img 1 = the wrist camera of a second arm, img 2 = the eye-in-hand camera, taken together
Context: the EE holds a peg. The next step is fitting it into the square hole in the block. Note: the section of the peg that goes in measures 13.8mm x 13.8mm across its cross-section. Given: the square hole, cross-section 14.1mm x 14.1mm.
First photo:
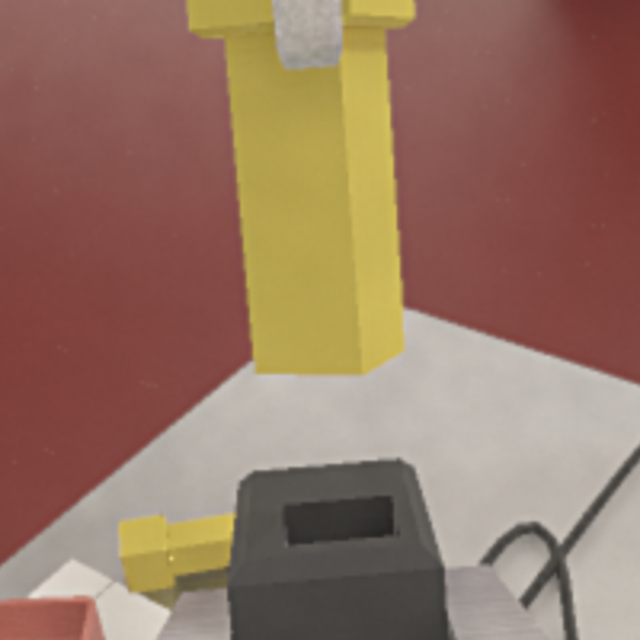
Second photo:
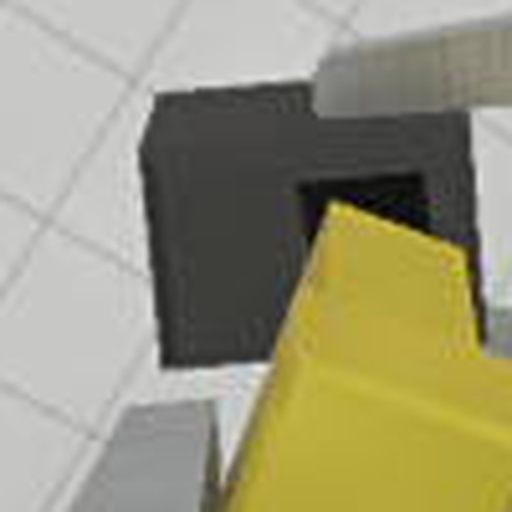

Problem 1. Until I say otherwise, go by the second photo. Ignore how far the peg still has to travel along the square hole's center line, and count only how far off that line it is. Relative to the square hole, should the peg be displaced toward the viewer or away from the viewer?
Away from the viewer
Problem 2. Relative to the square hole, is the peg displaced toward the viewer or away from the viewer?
Toward the viewer
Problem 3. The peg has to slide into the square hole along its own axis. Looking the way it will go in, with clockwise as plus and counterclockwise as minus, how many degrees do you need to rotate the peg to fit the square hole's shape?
-25.5°
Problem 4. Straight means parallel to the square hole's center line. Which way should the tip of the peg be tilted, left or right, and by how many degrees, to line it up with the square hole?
Left, 2.1 degrees
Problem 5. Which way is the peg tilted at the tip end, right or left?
Right
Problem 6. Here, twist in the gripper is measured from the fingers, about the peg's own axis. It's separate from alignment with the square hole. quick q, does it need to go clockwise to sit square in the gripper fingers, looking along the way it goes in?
no
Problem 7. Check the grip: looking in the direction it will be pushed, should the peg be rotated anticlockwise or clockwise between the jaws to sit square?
It should be rotated anticlockwise between the jaws.
